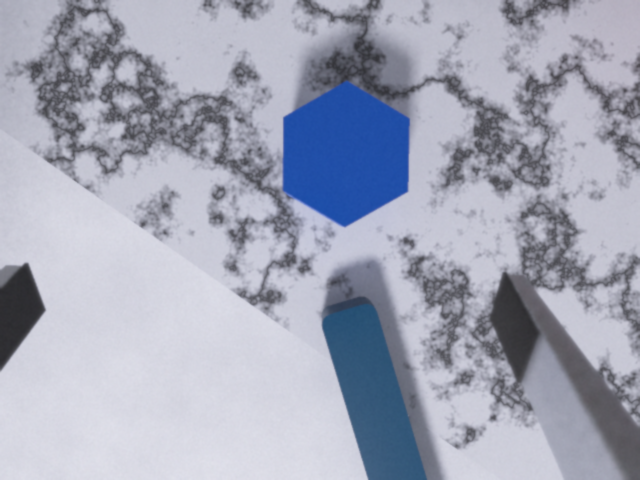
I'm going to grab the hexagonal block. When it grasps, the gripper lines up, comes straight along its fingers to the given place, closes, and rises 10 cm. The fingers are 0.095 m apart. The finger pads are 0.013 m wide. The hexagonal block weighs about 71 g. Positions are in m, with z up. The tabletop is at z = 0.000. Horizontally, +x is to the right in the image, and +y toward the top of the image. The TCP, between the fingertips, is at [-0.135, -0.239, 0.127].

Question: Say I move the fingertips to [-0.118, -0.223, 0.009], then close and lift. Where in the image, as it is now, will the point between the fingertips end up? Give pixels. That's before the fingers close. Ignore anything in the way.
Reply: [331, 216]

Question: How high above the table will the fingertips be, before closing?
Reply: 0.009 m

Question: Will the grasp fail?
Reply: Yes.

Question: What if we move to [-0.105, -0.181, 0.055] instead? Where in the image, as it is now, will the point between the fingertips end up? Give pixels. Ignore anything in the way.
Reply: [372, 95]

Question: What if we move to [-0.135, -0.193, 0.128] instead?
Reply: [266, 61]

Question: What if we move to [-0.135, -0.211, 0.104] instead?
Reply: [276, 165]

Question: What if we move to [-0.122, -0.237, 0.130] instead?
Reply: [330, 281]
